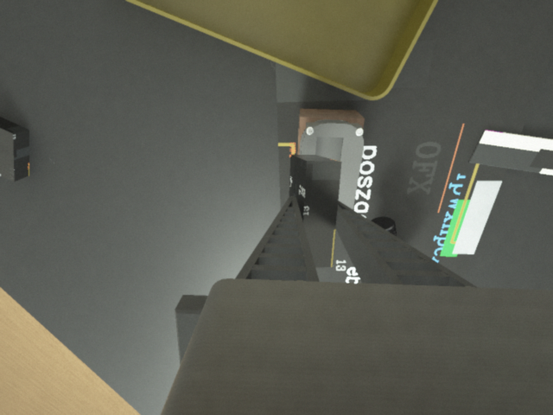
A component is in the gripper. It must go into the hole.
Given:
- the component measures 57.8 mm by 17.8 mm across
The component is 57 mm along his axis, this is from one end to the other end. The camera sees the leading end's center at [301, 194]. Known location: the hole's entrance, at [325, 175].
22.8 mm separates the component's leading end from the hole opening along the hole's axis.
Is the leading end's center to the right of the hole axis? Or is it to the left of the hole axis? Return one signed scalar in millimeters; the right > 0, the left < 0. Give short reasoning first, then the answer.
Leading end at [301, 194], hole at [325, 175]
Gap along the axis ≈ 22.8 mm
Pushed straight in, it lands at [299, 182]
Its miss has a component of 27.8 px to the left
Scale that way ≈ 1.27 px/mm
Offset = 27.8 / 1.27 = 21.9 mm
=> -21.9

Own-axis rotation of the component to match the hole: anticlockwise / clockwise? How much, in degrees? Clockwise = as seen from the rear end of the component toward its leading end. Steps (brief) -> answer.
Across its leading end, its midline runs from [289, 194] to [313, 195]
Matched to the hole, that would run from [289, 195] to [313, 194]
So it's rolled about 1° clockwise
=> Anticlockwise, 1°

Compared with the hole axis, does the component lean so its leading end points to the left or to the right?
Left

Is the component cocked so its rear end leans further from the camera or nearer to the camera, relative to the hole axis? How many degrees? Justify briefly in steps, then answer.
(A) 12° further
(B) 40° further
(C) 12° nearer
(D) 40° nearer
Leading end at [301, 194]
50 mm back along its center line: [317, 213]
If it were straight, that would be at [307, 233]
The difference has a component of 15.4 px nearer to the camera
At about 1.52 px/mm, that's 15.4 / 1.52 = 10.1 mm
Its rear end leans asin(10.1 / 50) = 12° that way, so its leading end points further from the camera
=> C
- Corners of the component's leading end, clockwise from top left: [290, 154], [315, 154], [310, 232], [287, 232]
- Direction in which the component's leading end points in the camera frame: [-0.09, -0.25, 0.97]
